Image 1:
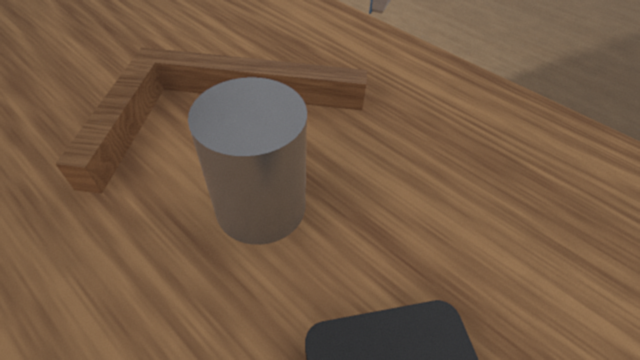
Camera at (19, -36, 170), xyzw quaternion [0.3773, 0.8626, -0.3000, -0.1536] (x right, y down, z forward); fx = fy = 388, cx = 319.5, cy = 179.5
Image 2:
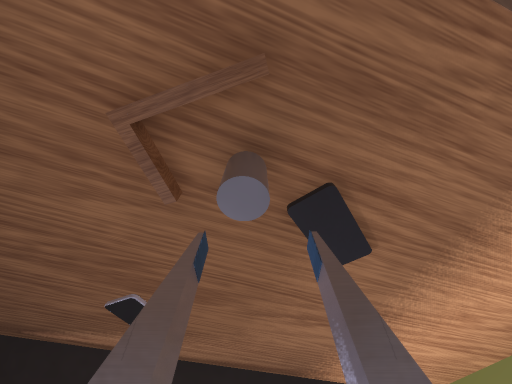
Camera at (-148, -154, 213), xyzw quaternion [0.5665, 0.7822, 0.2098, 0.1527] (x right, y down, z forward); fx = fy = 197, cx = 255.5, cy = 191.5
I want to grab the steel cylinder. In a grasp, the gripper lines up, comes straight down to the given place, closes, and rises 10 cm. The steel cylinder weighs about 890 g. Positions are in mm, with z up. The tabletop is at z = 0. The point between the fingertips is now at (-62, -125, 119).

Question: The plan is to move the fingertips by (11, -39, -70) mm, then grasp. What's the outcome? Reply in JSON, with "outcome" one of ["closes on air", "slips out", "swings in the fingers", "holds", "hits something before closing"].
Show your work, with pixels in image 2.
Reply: Open fingertips: (179, 185) and (248, 185)
Their height above the table: 49 mm
Way in: a finger hits the steel cylinder at (248, 200).
Answer: {"outcome": "hits something before closing"}
